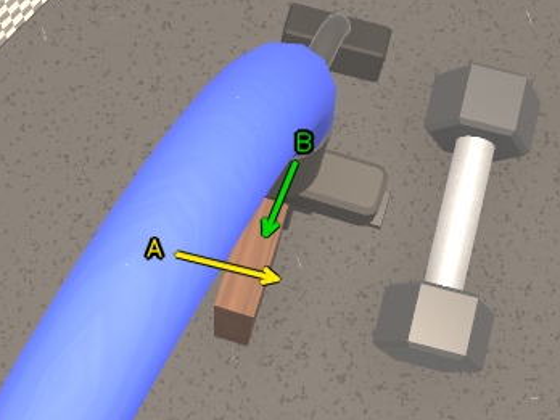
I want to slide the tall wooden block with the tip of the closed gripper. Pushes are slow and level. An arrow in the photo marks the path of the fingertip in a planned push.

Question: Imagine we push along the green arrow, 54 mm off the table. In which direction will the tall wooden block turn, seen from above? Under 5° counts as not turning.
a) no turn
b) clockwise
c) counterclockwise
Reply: a
